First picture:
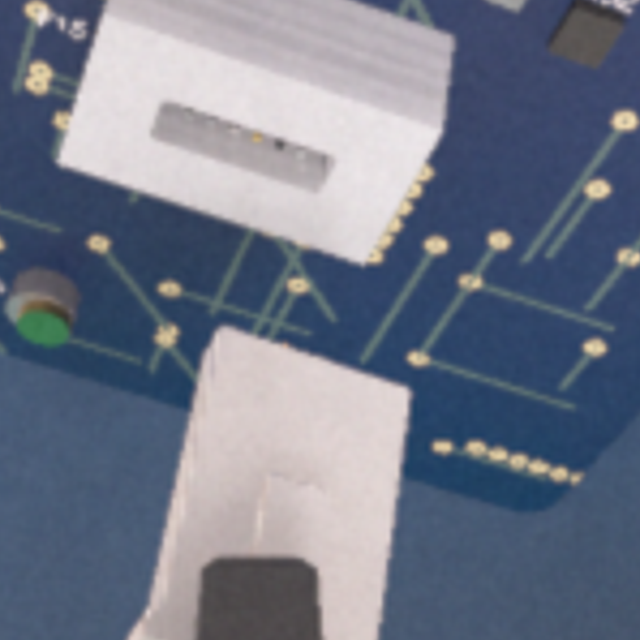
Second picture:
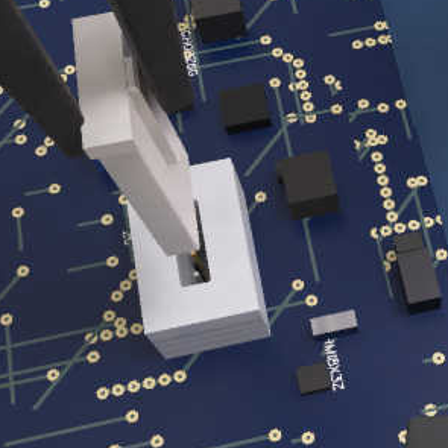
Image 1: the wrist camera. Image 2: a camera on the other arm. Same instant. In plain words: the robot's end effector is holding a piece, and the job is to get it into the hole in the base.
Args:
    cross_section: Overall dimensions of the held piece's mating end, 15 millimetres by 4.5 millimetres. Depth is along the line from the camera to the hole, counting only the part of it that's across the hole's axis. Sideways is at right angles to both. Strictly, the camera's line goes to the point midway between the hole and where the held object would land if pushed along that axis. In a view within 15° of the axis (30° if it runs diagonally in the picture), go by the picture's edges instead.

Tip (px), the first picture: (307, 371)
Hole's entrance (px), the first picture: (242, 147)
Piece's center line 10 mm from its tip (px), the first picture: (287, 484)
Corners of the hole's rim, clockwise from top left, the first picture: (162, 98), (339, 158), (319, 195), (147, 137)
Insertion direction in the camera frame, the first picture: [0.15, -0.81, 0.57]
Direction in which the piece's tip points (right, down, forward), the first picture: [0.16, -0.82, 0.55]
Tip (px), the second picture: (177, 204)
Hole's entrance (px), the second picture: (189, 242)
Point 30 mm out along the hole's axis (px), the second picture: (127, 130)
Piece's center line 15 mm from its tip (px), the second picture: (137, 138)
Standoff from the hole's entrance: 23.1 mm
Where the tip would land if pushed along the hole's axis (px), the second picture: (218, 280)
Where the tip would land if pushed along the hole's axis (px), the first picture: (344, 150)
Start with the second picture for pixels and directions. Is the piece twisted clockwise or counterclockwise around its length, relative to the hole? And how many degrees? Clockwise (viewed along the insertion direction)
2 deg clockwise
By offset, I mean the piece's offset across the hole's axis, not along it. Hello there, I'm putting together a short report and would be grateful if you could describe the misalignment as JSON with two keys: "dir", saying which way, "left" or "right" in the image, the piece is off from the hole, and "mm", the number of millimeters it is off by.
{"dir": "right", "mm": 1.1}
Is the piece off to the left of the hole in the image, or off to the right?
It's off to the right.
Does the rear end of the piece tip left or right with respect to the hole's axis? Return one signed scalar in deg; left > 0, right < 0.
+2
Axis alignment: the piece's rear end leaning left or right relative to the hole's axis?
Left
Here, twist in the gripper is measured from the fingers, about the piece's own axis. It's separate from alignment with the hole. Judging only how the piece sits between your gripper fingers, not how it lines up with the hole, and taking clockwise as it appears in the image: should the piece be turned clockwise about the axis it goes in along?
No
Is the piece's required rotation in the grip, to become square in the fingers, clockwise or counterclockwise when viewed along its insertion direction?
Counterclockwise
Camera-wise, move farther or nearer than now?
Farther
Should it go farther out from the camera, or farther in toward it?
Farther out from the camera, 8.5 mm.
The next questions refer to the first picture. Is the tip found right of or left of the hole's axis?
Right
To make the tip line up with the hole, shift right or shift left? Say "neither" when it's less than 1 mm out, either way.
Left
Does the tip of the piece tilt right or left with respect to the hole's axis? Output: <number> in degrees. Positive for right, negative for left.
0
